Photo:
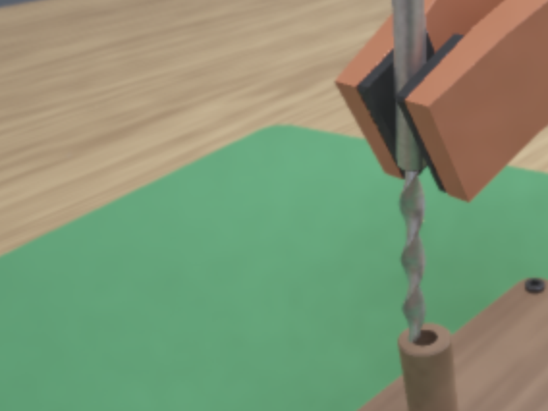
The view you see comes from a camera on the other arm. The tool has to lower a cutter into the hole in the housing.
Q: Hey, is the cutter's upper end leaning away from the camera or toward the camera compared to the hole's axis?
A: Toward
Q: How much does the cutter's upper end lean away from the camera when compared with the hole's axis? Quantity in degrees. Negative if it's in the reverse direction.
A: -4
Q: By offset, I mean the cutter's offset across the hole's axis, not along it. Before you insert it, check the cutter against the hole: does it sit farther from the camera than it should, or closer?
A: Closer
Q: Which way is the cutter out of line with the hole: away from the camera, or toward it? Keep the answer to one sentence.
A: It is out of line toward the camera.
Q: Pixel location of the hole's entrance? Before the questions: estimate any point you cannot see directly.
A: (424, 337)
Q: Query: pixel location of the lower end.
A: (414, 335)
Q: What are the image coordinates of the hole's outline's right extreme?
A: (437, 336)
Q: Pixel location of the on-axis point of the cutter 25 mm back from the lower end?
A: (412, 222)
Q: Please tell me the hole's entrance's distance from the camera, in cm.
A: 13.3 cm
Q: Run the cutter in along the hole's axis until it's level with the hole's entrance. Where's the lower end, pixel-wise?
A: (415, 342)
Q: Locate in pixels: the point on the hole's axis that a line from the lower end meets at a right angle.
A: (423, 331)
